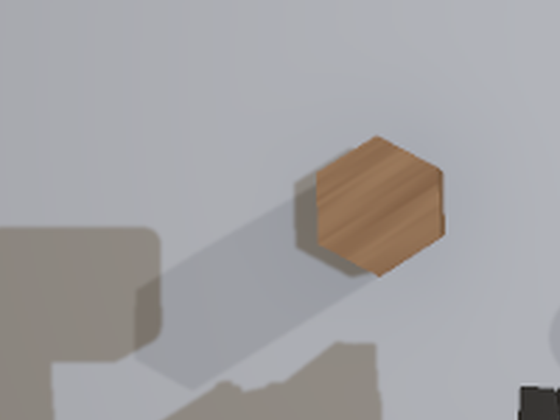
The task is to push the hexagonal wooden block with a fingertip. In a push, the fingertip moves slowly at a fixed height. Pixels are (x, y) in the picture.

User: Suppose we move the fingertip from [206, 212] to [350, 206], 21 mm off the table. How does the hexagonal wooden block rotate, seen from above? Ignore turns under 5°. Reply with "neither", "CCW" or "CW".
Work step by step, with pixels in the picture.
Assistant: In the picture, it goes mostly right.
The center of mass is at [384, 205].
The push's line passes through the center of mass.
Pushing right, through the center of mass, slides it with almost no turn.
Answer: neither
